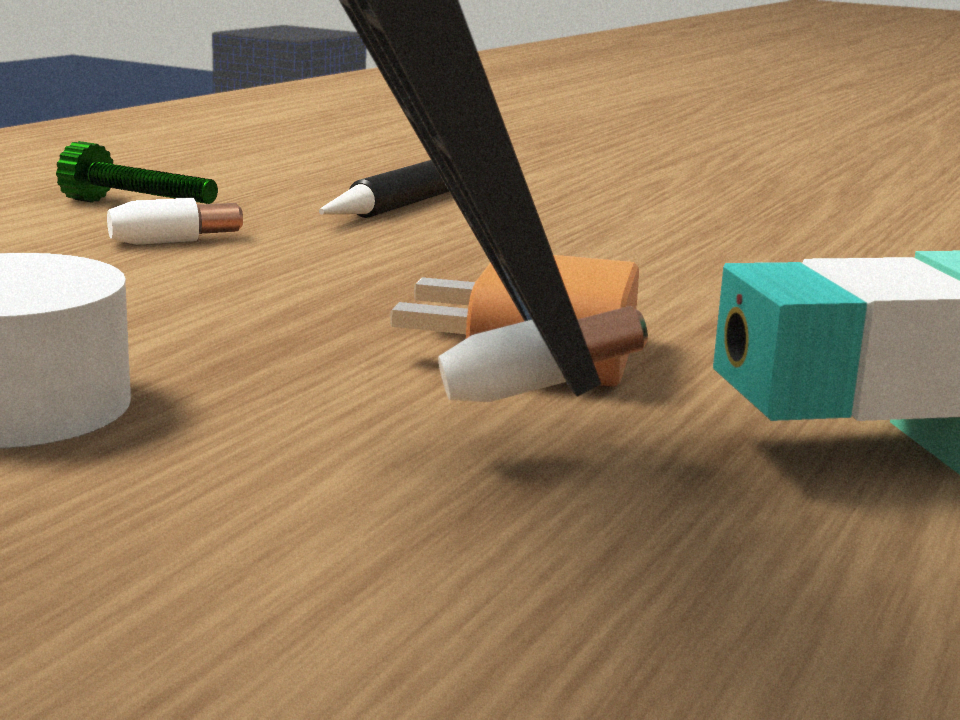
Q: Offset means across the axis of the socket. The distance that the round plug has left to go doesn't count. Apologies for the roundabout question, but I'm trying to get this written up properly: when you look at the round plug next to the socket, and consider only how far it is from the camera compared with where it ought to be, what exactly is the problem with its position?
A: It's too far from the camera

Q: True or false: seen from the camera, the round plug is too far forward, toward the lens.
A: False

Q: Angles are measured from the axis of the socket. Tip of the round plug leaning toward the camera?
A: Yes

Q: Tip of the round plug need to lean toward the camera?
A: No

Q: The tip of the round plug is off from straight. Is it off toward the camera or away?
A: toward

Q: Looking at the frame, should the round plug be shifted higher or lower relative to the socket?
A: Lower

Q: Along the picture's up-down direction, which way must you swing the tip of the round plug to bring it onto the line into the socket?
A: Downward

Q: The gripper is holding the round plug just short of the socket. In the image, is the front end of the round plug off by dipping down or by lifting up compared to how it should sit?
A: up

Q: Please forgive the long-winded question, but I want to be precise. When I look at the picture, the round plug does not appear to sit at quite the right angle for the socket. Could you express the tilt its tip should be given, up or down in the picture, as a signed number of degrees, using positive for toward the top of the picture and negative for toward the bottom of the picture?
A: -13°
